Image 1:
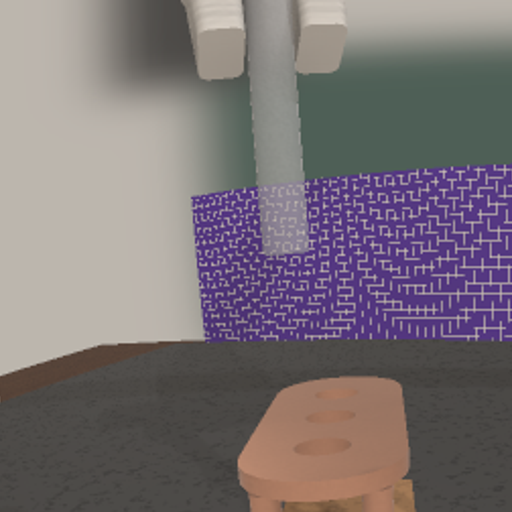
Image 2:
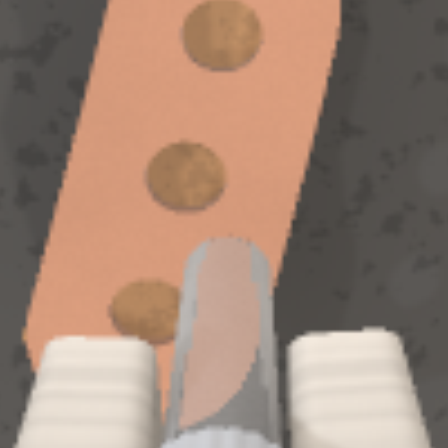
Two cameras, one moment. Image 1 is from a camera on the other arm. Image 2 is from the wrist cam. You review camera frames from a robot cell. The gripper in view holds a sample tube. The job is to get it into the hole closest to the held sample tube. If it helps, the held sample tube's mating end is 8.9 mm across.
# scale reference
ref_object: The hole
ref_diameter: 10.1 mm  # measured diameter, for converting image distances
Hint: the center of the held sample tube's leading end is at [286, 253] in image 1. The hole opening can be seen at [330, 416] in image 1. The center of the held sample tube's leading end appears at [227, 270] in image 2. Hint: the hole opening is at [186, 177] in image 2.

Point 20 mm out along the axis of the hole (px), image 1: [322, 316]
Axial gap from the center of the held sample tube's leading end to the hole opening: 33 mm
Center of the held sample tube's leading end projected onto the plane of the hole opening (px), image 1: [300, 416]
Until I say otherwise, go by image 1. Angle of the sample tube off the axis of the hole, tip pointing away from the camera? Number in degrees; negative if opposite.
0
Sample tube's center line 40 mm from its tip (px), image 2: [223, 409]
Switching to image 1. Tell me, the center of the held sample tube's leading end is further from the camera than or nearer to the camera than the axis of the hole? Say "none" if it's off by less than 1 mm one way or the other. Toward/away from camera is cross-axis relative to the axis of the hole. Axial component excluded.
Further
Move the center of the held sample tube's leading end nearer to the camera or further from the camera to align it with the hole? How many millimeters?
Nearer, 2 mm
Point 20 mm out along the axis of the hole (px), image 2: [178, 217]
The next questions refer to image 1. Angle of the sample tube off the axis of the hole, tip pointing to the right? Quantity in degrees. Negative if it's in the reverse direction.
1
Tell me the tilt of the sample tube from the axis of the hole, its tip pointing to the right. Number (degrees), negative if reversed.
1
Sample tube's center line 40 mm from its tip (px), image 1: [271, 55]
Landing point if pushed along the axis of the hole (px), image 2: [232, 196]
